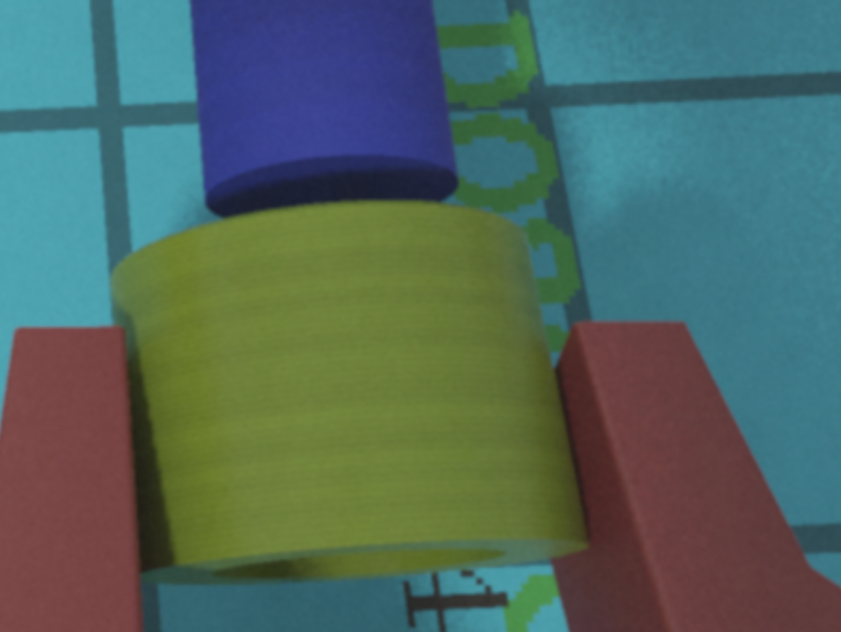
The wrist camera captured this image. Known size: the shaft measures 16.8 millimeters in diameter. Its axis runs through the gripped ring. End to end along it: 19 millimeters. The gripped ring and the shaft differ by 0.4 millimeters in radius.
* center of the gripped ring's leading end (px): (313, 261)
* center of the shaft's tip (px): (329, 194)
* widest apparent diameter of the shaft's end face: 254 px
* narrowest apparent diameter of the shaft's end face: 72 px
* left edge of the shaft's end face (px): (204, 204)
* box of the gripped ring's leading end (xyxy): [110, 198, 524, 311]
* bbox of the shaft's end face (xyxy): [204, 154, 458, 229]
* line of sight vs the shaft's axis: 74 degrees
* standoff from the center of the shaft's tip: 5 mm
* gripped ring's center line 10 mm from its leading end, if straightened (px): (329, 417)
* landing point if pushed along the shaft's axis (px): (306, 194)
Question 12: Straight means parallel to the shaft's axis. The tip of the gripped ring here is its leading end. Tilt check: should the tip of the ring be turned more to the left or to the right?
right
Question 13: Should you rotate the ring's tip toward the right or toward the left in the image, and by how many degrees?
Toward the right, 2°
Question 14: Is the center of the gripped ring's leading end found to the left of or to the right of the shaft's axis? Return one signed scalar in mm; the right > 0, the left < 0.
-2
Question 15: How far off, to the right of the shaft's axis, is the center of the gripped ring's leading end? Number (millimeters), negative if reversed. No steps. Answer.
-2
